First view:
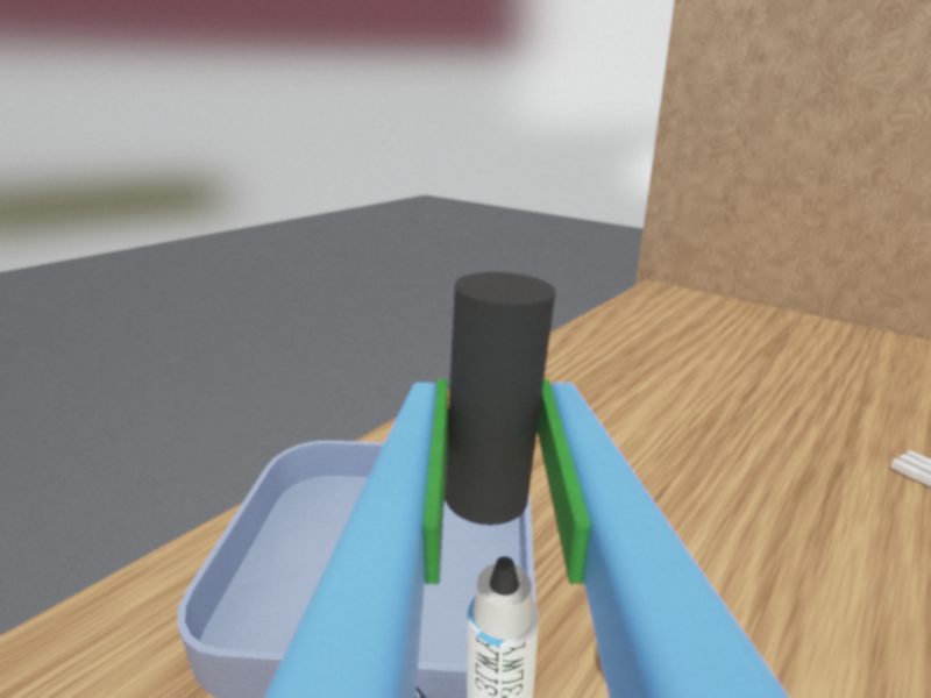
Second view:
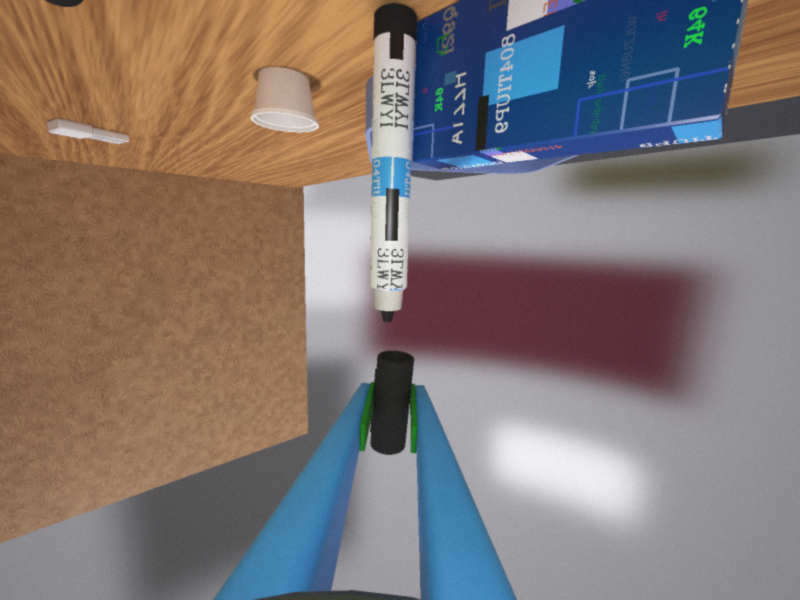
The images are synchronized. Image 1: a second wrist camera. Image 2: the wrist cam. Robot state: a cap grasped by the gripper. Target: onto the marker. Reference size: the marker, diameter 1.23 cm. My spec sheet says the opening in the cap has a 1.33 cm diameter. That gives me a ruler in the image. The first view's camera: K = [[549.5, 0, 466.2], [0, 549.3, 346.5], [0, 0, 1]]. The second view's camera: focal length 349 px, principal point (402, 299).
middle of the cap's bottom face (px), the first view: (485, 496)
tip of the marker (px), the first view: (505, 563)
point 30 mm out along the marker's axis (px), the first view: (510, 436)
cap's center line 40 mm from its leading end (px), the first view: (504, 296)
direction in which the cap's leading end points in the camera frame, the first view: [-0.06, 0.91, 0.42]
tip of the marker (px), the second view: (387, 321)
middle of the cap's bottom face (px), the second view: (395, 356)
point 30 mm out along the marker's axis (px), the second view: (385, 388)
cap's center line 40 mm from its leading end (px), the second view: (388, 440)
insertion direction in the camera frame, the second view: [0.03, -0.98, -0.19]
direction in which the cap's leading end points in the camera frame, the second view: [0.09, -0.98, -0.19]
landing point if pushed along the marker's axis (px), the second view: (397, 320)
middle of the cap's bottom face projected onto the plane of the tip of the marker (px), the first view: (484, 559)
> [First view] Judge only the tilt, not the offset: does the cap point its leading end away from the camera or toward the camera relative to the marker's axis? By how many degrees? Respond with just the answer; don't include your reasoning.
0°
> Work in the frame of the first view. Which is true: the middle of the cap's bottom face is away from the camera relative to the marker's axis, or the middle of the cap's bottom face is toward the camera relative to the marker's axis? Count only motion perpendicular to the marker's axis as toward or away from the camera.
away
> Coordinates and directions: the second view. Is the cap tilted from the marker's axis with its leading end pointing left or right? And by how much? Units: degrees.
right, 3°
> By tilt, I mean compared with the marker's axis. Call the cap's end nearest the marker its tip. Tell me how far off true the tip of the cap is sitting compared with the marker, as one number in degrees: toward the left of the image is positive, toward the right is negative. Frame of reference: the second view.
-3°
